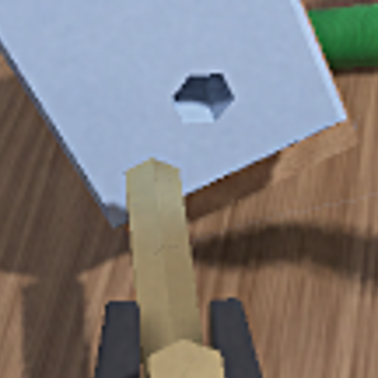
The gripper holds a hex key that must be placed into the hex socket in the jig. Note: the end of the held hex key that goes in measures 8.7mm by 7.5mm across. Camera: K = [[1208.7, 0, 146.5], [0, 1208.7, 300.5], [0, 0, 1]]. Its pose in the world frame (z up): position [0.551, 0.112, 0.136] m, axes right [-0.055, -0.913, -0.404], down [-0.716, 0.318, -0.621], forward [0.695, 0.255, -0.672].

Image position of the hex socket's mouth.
[202, 99]

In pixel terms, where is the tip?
[152, 179]

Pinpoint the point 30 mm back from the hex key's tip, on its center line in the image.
[170, 341]

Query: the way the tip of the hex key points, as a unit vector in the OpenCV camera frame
[-0.07, -0.73, 0.67]

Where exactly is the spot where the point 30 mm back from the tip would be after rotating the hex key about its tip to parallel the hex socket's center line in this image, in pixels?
[196, 325]

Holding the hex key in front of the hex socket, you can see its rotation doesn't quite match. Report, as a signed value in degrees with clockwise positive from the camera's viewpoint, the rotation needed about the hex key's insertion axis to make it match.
-23 degrees

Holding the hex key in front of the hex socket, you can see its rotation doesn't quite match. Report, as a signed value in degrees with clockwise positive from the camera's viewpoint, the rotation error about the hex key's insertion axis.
+23 degrees

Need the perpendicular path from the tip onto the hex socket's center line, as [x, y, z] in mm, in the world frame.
[1.5, -10.7, 2.0]

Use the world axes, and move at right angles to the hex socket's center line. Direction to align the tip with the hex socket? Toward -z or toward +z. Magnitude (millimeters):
+z, 2 mm

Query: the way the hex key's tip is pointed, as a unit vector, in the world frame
[1.00, 0.00, 0.03]

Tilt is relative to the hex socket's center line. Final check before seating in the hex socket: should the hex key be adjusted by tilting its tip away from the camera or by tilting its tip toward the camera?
It should be adjusted by tilting its tip 3° away from the camera.

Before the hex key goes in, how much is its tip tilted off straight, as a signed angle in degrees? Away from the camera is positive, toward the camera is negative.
-3°

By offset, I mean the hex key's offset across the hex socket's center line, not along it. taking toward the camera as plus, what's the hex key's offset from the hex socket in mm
-3 mm

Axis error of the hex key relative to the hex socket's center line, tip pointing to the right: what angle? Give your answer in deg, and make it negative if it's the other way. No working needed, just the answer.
+7

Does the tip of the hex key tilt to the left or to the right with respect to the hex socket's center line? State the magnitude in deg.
Right, 7°
